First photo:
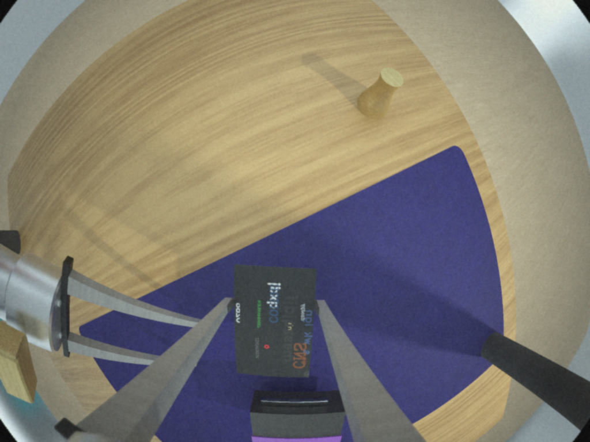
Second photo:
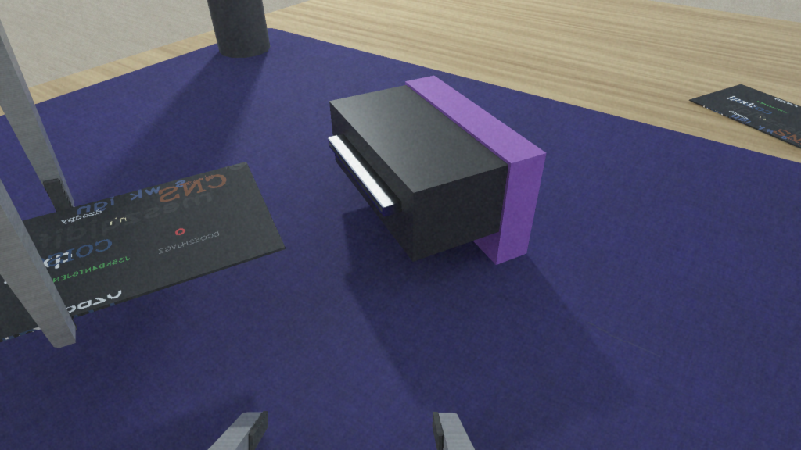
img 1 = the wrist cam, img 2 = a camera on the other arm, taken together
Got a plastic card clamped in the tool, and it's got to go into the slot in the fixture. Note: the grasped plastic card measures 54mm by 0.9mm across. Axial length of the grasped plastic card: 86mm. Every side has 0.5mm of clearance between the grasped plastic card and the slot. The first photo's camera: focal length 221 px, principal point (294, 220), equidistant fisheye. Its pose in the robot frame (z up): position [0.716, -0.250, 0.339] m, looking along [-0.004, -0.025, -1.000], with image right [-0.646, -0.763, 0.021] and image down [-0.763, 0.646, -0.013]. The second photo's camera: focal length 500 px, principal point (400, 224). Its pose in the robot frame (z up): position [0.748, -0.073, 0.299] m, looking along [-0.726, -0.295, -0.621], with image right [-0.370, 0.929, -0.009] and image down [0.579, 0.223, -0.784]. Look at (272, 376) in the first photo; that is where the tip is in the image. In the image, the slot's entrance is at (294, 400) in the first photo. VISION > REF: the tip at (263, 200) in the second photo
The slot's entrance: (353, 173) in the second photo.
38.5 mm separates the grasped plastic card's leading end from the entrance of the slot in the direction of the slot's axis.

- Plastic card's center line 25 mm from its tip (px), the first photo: (272, 349)
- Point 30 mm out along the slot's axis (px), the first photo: (295, 376)
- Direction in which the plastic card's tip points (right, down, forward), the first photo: [-0.04, 1.00, -0.05]
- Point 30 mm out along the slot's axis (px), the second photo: (279, 193)
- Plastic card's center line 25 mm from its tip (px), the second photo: (186, 222)
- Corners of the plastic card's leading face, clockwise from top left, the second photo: (247, 163), (283, 244), (284, 246), (247, 165)
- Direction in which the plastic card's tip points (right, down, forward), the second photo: [0.90, -0.30, 0.31]
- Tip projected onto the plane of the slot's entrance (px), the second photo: (369, 171)
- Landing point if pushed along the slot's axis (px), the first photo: (273, 408)
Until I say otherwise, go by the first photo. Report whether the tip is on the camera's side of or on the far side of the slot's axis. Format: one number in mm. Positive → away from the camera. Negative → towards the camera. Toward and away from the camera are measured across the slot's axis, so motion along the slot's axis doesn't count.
-10
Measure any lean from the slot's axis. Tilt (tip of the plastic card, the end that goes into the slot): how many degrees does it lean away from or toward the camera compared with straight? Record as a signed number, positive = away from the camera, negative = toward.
-2°
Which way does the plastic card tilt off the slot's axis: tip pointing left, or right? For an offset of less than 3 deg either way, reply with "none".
none
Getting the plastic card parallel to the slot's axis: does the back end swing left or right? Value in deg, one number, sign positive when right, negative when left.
-1
